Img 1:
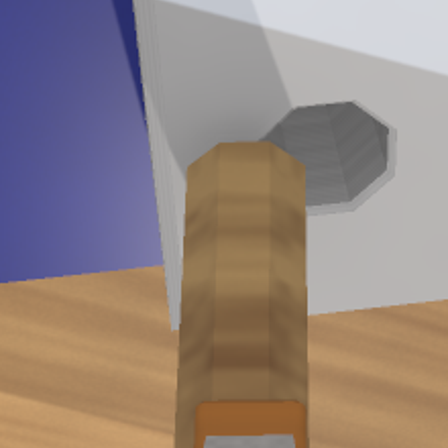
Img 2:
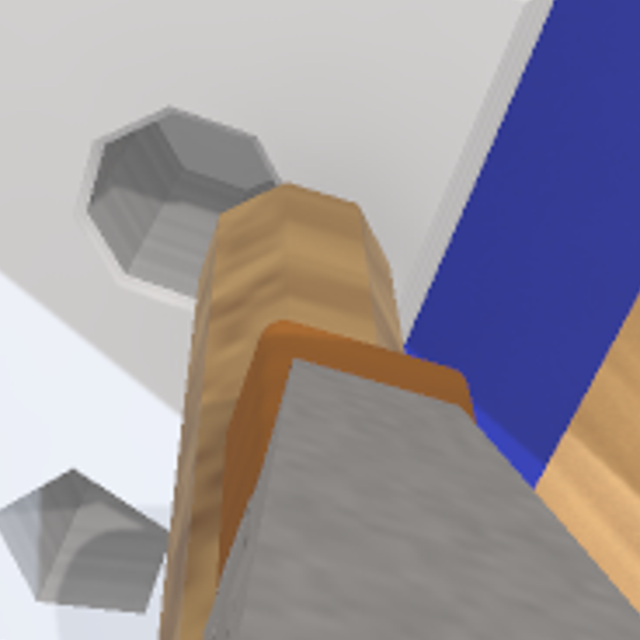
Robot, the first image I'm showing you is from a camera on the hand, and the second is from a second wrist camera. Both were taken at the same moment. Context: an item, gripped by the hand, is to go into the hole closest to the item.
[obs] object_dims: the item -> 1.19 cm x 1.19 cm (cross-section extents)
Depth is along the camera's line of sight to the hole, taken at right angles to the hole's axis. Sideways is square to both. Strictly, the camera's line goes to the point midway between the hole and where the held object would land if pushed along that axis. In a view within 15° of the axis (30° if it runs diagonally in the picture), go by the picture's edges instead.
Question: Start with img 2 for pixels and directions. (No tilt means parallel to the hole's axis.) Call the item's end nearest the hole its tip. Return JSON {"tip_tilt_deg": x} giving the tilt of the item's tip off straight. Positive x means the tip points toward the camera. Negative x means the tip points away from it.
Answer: {"tip_tilt_deg": -7.6}
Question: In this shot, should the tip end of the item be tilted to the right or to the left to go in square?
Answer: It should be tilted to the right.
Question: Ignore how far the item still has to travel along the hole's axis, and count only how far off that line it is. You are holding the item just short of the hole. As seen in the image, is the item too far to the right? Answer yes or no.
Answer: Yes
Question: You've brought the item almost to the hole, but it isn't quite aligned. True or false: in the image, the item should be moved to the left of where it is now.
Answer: True
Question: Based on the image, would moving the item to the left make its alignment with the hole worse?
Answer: No
